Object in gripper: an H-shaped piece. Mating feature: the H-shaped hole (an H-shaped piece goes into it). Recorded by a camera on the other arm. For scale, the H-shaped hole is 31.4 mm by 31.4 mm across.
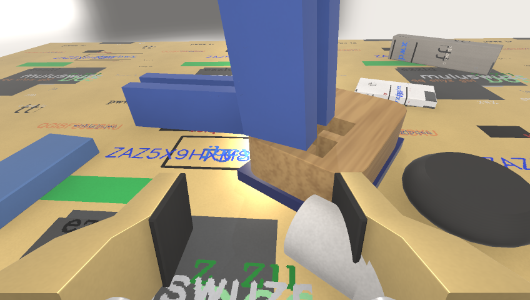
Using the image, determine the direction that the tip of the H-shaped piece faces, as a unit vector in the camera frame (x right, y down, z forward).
[0.12, 0.81, 0.57]
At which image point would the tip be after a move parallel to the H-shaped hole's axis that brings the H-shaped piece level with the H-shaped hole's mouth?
(289, 133)
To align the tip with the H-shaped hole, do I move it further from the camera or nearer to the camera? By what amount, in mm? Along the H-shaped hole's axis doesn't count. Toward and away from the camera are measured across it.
further, 5 mm
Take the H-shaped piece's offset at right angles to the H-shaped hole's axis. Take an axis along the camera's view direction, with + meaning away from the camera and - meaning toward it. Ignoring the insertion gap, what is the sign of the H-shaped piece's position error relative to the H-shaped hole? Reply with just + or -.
-
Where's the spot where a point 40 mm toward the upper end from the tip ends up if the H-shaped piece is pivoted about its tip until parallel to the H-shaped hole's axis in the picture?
(293, 16)
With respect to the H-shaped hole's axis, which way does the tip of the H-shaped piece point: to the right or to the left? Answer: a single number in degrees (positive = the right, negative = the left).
+5
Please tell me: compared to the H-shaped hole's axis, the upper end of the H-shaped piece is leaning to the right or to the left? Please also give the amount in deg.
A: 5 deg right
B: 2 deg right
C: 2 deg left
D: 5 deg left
D
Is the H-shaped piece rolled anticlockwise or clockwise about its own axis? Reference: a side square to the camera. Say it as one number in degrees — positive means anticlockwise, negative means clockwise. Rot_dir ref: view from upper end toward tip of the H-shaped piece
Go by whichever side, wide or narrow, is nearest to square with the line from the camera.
-30
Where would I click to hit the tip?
(290, 125)
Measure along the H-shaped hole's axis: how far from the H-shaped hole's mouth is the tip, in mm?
4 mm
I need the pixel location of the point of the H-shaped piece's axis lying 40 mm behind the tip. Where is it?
(282, 17)
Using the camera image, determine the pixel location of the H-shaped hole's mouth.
(307, 127)
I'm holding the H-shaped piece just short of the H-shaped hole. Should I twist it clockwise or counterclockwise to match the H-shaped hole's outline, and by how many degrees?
Clockwise, 5 degrees.
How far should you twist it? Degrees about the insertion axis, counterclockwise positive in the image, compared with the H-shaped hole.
-5
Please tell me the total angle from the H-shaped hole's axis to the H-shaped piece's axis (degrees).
5 deg
